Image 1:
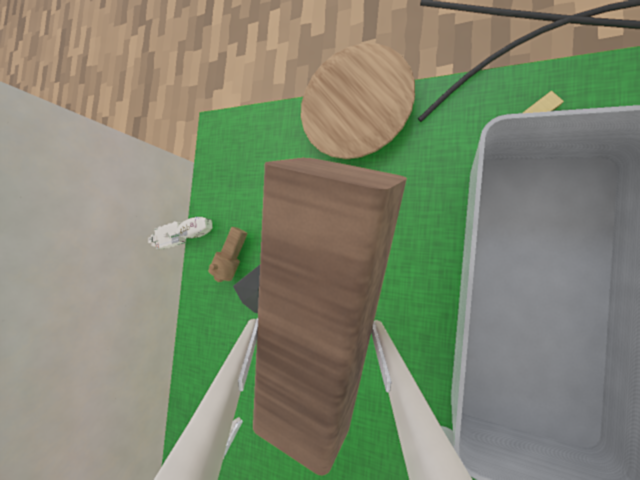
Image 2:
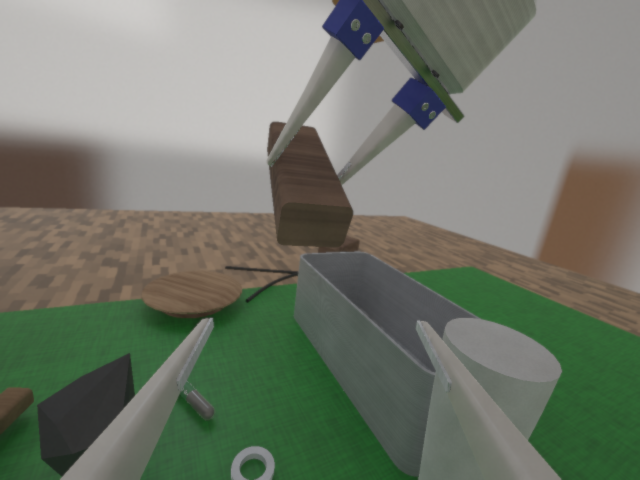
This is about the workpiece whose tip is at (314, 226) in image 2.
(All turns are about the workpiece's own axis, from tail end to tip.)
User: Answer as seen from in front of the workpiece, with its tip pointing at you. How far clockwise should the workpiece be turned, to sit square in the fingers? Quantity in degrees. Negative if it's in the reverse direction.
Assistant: +28
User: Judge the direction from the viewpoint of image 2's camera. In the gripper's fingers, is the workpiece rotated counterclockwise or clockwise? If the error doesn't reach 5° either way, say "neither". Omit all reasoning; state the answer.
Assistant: counterclockwise
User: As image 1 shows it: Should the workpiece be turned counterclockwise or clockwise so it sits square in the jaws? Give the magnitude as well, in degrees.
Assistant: counterclockwise, 28°
